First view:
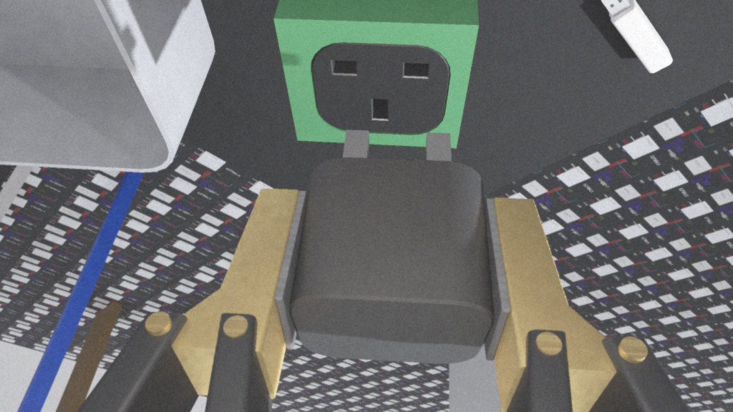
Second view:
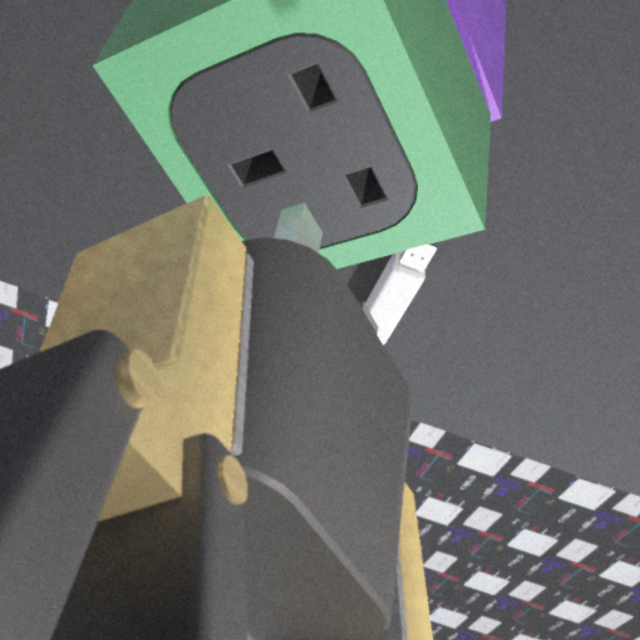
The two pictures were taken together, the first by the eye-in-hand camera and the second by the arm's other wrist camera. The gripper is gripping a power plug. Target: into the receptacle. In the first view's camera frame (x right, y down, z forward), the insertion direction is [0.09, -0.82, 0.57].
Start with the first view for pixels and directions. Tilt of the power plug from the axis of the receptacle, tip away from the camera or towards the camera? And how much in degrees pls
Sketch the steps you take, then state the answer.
Tip at [396, 157]
50 mm back along its center line: [390, 320]
If it were straight, that would be at [385, 320]
The difference has a component of 0.3 px towards the camera
At about 1.67 px/mm, that's 0.3 / 1.67 = 0.2 mm
Its tail end leans asin(0.2 / 50) = 0° that way
=> 0 degrees
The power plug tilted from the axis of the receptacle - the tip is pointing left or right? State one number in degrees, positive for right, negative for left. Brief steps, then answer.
Tip at [396, 157]
50 mm back along its center line: [390, 320]
If it were straight, that would be at [385, 320]
The difference has a component of 4.3 px right
At about 4.27 px/mm, that's 4.3 / 4.27 = 1.0 mm
Its tail end leans asin(1.0 / 50) = 1° that way, so its tip points left
=> -1
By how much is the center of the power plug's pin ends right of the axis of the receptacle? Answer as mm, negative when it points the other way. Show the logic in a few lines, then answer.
Tip at [396, 157], receptacle at [380, 92]
Gap along the axis ≈ 26.6 mm
Pushed straight in, it lands at [401, 94]
Its miss has a component of 21.2 px right
Scale that way ≈ 3.12 px/mm
Offset = 21.2 / 3.12 = 6.8 mm
=> 6.8
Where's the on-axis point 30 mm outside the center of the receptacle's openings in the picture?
[372, 164]
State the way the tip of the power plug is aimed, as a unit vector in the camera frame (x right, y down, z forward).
[0.07, -0.82, 0.58]
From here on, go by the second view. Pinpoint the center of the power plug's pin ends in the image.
[281, 283]
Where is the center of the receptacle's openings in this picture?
[292, 156]
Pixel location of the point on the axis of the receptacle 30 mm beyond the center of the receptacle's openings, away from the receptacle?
[260, 267]
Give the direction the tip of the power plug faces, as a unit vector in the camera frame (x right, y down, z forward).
[0.21, -0.75, 0.63]
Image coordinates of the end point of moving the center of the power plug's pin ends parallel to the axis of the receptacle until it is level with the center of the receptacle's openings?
[307, 185]
